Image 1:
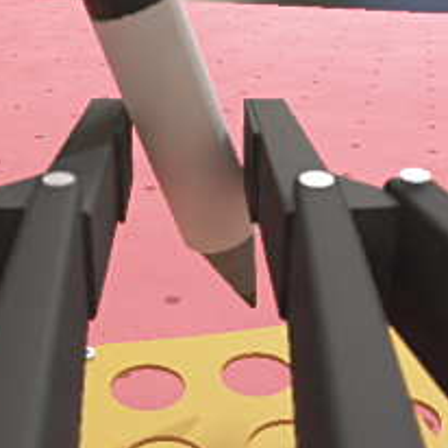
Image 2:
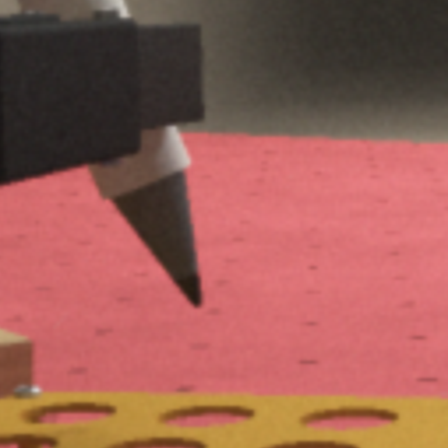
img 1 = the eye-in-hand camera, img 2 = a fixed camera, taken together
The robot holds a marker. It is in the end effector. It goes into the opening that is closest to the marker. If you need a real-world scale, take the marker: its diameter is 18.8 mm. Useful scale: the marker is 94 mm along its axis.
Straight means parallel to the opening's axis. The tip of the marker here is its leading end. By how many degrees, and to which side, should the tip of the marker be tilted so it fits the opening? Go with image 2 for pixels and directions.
21° to the left
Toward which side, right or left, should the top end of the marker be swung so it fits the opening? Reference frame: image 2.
right
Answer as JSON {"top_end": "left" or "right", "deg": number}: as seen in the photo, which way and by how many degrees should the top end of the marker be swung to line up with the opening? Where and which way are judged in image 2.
{"top_end": "right", "deg": 21}
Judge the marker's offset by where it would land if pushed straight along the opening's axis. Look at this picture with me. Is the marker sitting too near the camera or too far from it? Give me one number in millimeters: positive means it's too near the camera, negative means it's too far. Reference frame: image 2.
-2.3 mm
